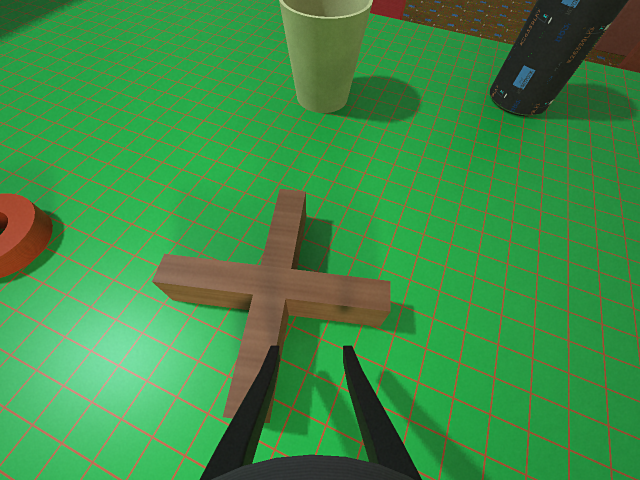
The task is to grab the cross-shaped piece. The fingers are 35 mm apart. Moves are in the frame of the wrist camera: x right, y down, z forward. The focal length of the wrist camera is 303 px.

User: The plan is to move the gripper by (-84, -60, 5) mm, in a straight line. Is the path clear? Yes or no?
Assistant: Yes

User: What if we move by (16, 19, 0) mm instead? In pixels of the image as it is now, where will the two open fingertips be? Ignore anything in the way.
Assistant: (309, 388) and (372, 387)
